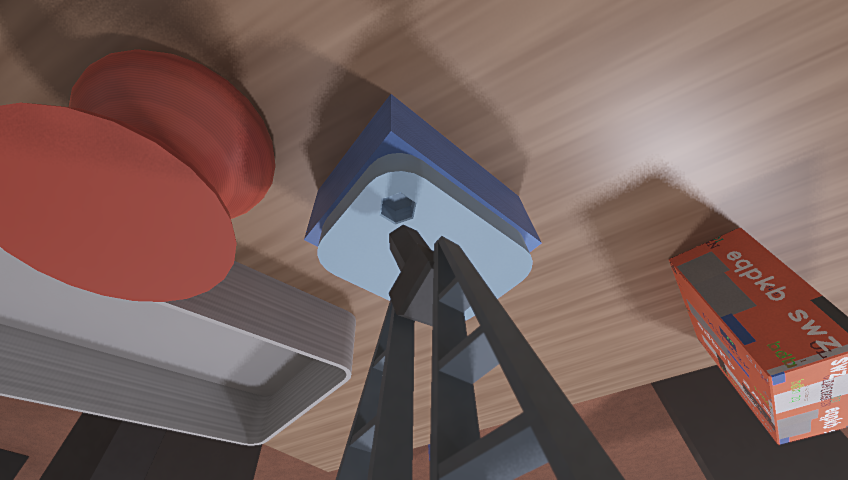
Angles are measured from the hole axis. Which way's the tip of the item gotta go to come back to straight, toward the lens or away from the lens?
Toward
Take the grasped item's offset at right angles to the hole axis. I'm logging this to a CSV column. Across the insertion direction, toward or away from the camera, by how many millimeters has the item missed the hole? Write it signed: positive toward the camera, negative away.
-3.8
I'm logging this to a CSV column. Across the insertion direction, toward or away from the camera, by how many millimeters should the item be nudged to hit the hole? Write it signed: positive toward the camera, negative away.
3.8
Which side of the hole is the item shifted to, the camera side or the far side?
The far side, 3.8 mm.
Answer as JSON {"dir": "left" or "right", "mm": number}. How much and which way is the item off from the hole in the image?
{"dir": "right", "mm": 1.3}
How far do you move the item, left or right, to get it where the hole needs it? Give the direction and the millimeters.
1.3 mm left
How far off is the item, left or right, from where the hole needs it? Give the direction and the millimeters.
1.3 mm right
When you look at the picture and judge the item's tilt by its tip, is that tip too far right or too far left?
The tip is too far left.
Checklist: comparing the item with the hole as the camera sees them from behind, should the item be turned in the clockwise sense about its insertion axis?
Yes
